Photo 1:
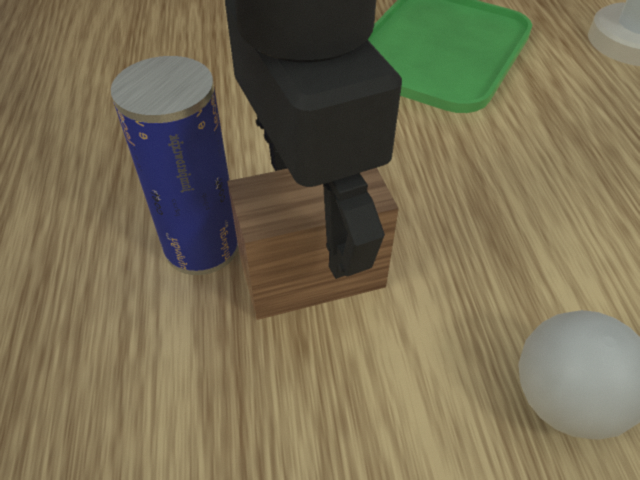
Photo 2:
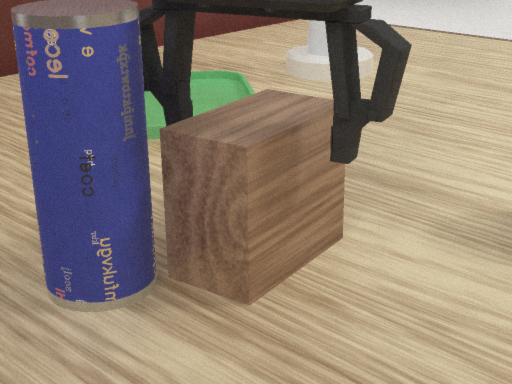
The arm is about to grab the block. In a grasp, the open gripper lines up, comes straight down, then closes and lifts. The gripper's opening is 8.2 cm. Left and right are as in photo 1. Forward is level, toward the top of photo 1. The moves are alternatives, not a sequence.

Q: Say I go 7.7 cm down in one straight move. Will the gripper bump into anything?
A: Yes.

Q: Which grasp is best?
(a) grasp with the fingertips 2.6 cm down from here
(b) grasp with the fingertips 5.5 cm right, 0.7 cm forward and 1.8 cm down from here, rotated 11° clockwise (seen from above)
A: (a)

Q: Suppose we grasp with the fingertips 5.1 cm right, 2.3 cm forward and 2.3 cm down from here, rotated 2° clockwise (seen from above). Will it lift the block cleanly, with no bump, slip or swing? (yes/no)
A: no

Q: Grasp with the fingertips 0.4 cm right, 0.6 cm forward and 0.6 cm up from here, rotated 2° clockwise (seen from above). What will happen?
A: It's held firmly, and lifts cleanly.

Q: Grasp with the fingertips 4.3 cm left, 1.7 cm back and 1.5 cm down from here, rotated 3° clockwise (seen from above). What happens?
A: A finger hits the can on the way in.

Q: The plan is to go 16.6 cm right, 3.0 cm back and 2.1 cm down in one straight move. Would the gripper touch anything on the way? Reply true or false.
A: true

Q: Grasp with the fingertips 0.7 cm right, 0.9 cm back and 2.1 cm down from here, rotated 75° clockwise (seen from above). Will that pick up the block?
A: No.

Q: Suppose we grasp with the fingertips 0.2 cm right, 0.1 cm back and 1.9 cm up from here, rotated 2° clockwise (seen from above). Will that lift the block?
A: No.

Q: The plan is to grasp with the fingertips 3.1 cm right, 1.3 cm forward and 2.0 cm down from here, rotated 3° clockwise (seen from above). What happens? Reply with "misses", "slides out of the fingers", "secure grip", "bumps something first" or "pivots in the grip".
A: secure grip

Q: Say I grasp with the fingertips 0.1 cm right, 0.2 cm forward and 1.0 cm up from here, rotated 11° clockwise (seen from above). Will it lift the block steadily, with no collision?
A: Yes.
